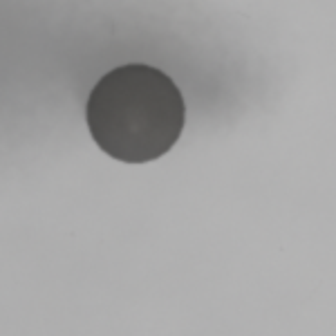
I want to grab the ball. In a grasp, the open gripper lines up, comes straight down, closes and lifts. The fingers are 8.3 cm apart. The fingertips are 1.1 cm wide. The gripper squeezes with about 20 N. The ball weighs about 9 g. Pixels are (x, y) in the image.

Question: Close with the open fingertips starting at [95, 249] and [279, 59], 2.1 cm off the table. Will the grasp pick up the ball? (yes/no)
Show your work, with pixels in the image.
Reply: Way in: clear.
The fingers overlap it by 0.1 cm from their tips.
They meet a corner or a slope.
That's too steep for friction to hold.
Answer: no
